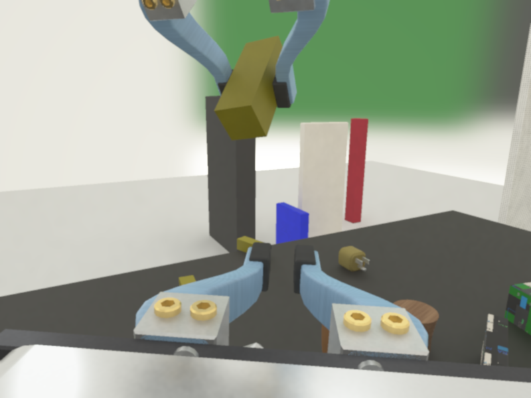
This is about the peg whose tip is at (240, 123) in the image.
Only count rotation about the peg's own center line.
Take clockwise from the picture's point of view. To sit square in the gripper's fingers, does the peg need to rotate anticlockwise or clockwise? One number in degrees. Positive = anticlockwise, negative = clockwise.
-11
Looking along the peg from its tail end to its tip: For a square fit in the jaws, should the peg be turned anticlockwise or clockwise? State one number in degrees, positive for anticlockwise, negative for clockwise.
11
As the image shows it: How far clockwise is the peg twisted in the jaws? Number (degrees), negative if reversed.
-11
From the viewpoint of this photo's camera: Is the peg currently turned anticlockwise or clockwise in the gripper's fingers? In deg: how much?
11 degrees anticlockwise
